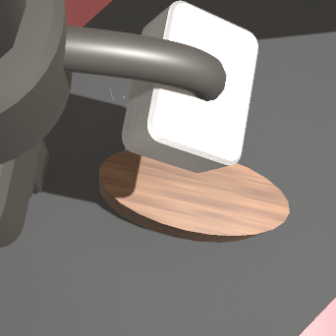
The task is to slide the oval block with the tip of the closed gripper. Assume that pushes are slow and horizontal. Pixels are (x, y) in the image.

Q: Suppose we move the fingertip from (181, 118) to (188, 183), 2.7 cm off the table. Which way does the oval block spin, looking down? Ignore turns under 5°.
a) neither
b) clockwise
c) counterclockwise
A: a
